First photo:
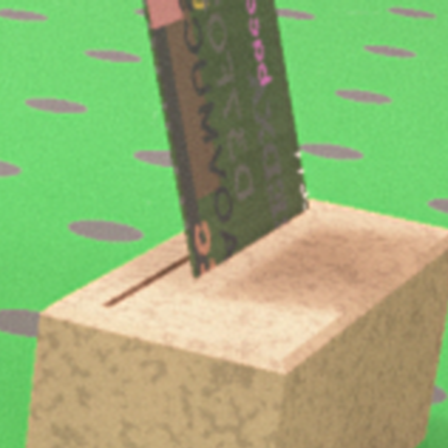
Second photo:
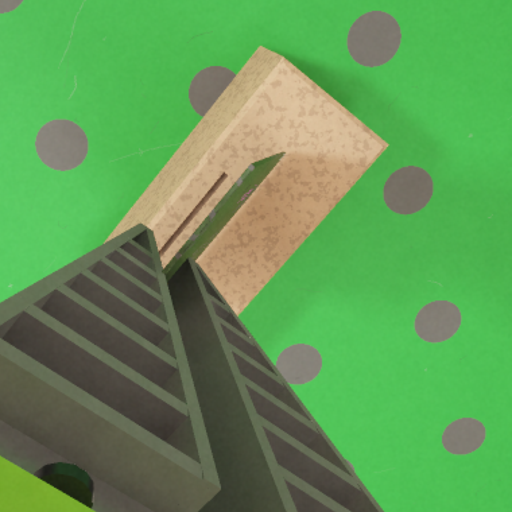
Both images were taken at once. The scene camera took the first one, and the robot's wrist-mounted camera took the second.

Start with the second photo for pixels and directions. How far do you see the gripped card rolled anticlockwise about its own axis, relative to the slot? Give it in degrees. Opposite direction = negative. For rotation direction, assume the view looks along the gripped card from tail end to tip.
0.0
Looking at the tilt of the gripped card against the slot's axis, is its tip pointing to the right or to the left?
right
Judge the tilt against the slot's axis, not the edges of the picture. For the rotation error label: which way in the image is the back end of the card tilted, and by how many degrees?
Left, 12.2°
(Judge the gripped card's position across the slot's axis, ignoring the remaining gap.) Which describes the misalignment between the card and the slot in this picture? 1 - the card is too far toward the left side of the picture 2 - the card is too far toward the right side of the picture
2
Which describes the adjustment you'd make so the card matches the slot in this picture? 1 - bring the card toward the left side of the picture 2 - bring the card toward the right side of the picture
1
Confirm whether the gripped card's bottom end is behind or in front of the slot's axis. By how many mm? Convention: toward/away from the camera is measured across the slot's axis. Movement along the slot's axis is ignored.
3.5 mm in front
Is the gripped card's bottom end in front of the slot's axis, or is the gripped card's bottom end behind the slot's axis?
in front
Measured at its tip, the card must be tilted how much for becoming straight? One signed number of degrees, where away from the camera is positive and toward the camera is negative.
-14.7°
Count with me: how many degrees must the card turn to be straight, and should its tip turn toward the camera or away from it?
14.7 degrees, toward the camera.
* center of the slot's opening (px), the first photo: (172, 267)
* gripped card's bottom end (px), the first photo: (254, 242)
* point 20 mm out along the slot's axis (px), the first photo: (187, 144)
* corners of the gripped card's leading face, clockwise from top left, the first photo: (196, 277), (302, 211), (307, 211), (201, 276)
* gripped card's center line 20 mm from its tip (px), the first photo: (233, 120)
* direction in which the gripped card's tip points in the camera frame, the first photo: [0.19, 0.93, 0.32]
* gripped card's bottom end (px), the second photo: (222, 226)
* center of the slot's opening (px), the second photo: (166, 246)
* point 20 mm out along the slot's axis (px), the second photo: (169, 273)
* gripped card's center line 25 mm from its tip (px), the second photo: (208, 238)
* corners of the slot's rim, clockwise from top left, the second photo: (222, 173), (226, 177), (114, 314), (109, 311)
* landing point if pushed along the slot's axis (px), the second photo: (221, 222)
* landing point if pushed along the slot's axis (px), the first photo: (252, 258)
